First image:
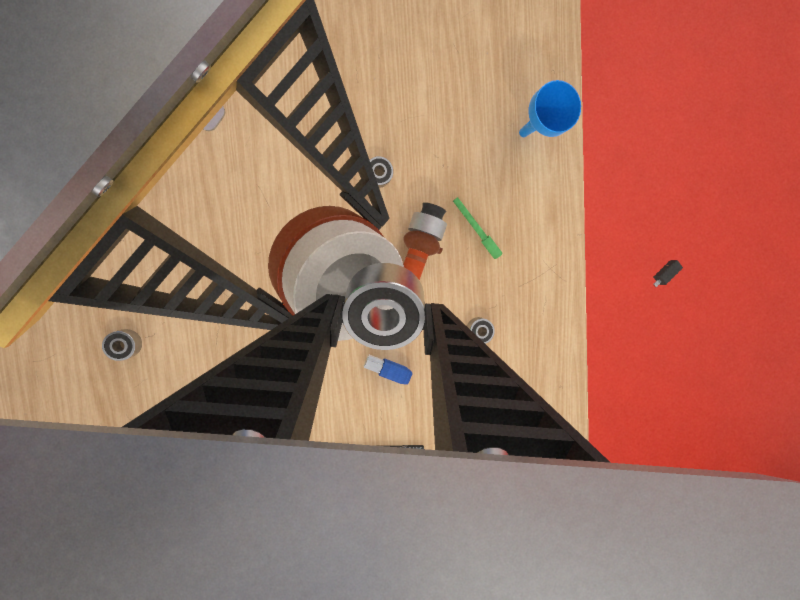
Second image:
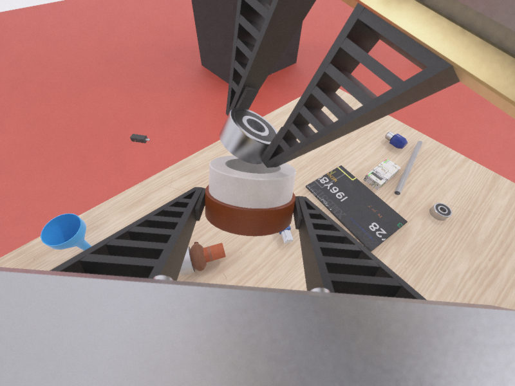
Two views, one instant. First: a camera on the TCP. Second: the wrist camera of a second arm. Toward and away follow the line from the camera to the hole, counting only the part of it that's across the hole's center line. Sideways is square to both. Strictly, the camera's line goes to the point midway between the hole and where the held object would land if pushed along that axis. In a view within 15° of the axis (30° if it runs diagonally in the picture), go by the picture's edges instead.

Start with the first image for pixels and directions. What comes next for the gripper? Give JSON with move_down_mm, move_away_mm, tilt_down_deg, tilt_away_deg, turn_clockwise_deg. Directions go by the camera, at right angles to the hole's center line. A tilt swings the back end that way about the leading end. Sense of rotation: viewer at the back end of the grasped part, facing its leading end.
{"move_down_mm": 5.3, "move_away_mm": -5.4, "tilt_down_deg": -26, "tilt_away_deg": 19, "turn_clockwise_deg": 0}
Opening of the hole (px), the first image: (353, 289)
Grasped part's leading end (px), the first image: (385, 297)
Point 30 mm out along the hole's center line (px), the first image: (401, 339)
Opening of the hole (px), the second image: (253, 165)
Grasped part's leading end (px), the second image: (244, 145)
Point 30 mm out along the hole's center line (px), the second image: (259, 92)
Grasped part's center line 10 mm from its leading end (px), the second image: (254, 127)
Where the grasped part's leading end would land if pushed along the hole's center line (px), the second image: (243, 161)
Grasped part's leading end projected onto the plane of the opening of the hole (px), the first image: (374, 287)
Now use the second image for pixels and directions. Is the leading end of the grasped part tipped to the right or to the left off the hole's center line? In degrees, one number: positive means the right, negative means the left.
-23.8
